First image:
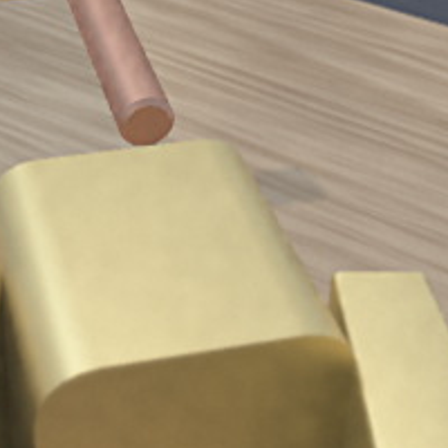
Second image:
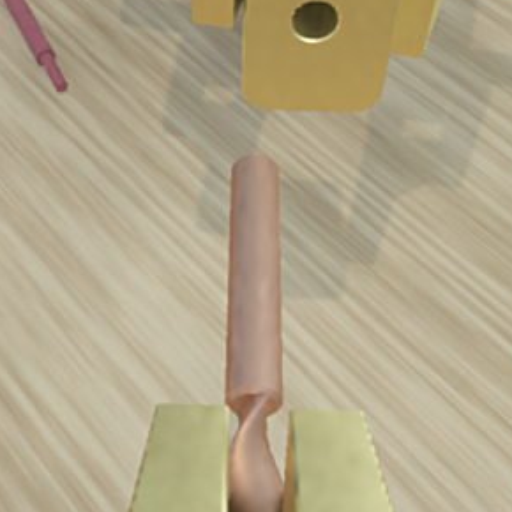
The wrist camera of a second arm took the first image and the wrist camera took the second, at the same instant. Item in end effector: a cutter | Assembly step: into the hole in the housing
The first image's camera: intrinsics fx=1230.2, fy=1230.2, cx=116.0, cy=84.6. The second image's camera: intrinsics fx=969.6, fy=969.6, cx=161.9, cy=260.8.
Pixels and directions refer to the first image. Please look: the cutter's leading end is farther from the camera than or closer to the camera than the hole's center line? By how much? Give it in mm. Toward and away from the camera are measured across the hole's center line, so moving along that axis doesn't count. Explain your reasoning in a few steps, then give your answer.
The first image: leading end at (147, 125), hole at (128, 275)
The second image: leading end at (254, 168), hole at (315, 21)
Let g be the gap along the axis, d the offset away from the first image's camera, and s the offset to the right in the first image
s ≈ 7.7 mm
In the first image it looks 15.2 mm out along the axis: 0.66 g - 0.75 d + 0.04 s = 15.2
In the second image it looks 19.2 mm out along the axis: 0.59 g + 0.71 d - 0.38 s = 19.2
Solving: g = 29.8 mm, d = 6.4 mm
So: Farther, 6.4 mm

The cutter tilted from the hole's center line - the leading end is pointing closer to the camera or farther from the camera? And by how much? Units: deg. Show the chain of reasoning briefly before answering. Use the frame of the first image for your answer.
Leading end at (147, 125)
20 mm back along its center line: (111, 41)
If it were straight, that would be at (110, 44)
The difference has a component of 2.6 px closer to the camera
At about 6.67 px/mm, that's 2.6 / 6.67 = 0.4 mm
Its rear end leans asin(0.4 / 20) = 1° that way, so its leading end points farther from the camera
So: Farther, 1°

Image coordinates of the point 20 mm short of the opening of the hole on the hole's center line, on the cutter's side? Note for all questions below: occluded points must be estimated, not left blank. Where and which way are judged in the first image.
(85, 157)

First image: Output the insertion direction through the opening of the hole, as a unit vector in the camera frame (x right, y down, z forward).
[0.22, 0.49, -0.84]

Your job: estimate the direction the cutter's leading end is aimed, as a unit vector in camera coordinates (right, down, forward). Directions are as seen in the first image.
[0.21, 0.51, -0.83]

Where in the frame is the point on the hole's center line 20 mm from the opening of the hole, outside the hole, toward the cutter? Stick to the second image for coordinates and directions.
(321, 105)

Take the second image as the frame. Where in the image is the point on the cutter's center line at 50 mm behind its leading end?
(253, 489)

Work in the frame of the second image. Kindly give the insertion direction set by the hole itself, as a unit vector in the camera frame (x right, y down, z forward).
[0.06, -0.76, 0.64]

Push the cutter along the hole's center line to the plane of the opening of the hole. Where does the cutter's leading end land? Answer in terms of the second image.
(254, 38)

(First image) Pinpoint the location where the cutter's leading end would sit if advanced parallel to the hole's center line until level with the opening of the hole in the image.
(224, 289)

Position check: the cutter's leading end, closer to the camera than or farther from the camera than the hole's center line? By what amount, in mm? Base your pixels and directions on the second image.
Farther, 2.4 mm

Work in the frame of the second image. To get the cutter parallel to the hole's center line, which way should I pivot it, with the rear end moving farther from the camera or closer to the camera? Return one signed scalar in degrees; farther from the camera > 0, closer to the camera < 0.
1

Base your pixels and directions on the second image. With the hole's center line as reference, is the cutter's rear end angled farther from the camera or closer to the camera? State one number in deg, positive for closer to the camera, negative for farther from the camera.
1
